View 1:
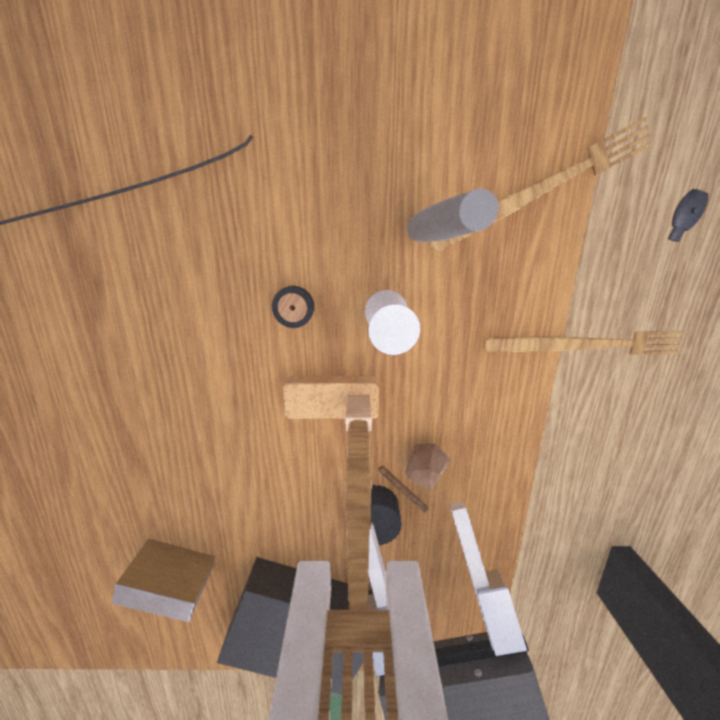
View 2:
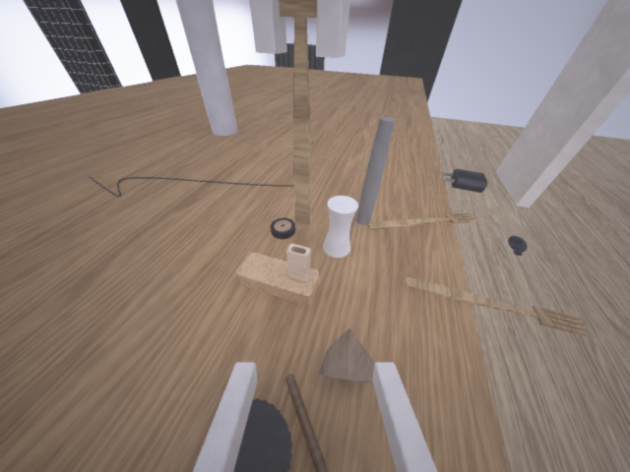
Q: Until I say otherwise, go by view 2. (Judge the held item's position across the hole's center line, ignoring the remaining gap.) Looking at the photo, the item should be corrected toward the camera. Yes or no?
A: Yes
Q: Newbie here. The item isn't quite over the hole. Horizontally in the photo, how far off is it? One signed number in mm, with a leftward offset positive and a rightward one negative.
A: -3.7 mm
